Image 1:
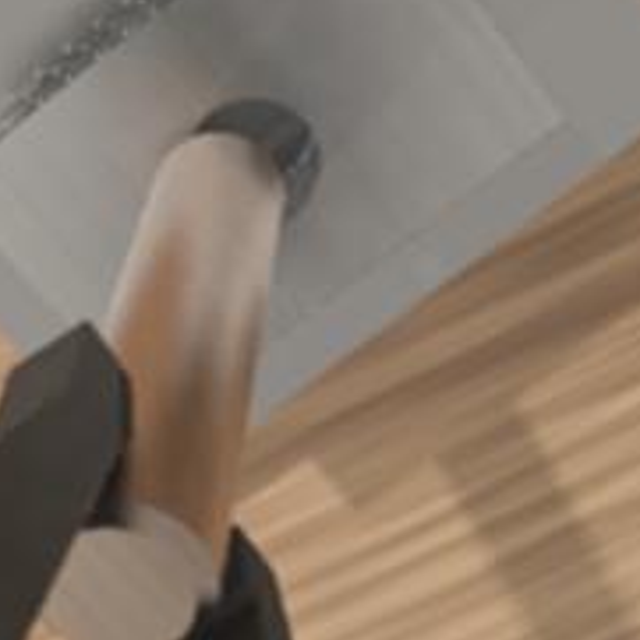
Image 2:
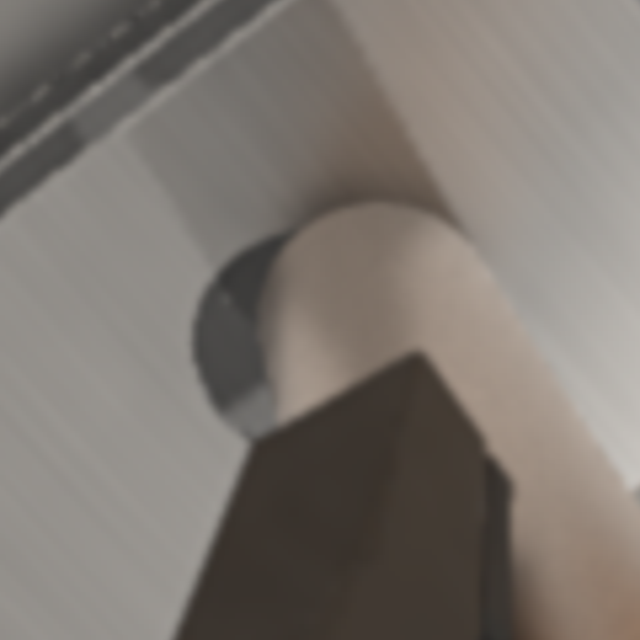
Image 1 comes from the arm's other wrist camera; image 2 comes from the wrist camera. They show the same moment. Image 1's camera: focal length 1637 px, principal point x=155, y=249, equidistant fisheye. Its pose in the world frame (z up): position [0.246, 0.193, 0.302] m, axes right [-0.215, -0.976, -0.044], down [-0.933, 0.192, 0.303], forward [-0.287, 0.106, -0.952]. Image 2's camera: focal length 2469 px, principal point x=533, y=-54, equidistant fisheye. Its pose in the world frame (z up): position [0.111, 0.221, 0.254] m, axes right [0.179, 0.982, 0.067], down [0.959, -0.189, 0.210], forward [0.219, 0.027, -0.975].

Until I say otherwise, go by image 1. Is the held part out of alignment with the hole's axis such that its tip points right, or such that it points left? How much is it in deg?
Right, 5°
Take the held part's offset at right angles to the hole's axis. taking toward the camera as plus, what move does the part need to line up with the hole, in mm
+3.4 mm
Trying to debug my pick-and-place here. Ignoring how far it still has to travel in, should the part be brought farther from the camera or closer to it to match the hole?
Closer
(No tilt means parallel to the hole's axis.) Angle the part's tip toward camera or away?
away
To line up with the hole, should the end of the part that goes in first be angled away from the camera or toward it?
away
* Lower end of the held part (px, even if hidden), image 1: x=220, y=188
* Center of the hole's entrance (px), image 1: x=253, y=164
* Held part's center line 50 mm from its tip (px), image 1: x=181, y=340
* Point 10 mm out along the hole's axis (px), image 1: x=254, y=181
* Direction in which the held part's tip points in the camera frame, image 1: [0.13, -0.41, 0.90]
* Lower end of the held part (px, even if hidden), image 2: x=375, y=314
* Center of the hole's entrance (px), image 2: x=315, y=346
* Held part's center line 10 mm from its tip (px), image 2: x=387, y=344
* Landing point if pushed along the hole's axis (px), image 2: x=375, y=308
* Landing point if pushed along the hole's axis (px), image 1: x=220, y=186
